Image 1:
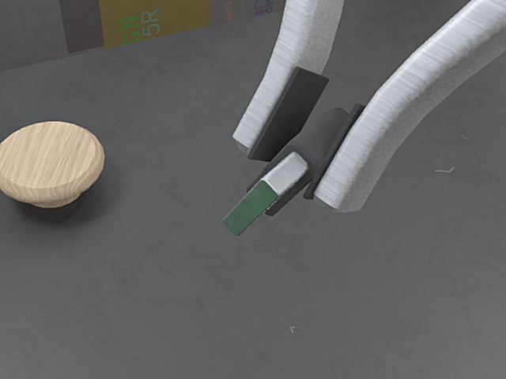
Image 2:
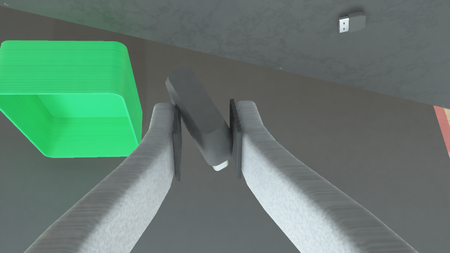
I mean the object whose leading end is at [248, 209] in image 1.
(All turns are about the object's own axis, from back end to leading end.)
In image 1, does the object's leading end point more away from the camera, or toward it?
toward
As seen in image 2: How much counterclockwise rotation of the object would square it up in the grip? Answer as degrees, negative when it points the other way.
-26.6
